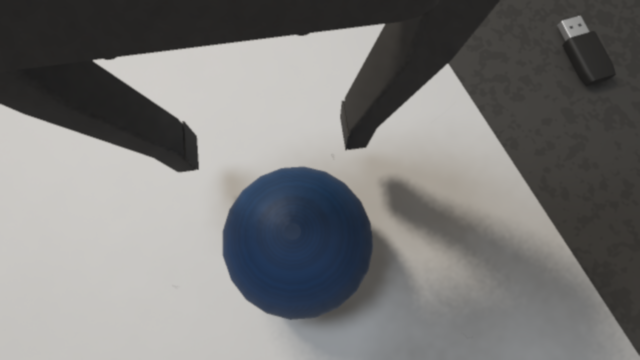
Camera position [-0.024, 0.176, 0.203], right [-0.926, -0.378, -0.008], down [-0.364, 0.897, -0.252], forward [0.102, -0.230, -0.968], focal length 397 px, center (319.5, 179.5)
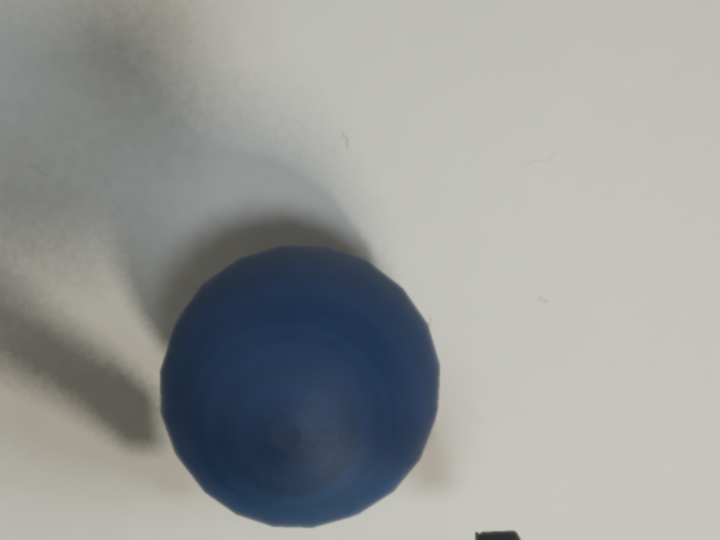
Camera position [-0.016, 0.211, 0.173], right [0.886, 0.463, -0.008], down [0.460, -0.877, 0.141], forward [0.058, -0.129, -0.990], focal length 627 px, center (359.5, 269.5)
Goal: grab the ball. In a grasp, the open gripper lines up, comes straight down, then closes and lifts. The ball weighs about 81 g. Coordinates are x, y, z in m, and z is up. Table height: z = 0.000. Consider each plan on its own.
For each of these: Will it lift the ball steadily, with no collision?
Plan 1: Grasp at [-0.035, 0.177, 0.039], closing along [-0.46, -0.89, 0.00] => No
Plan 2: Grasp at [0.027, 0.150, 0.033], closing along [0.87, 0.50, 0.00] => No
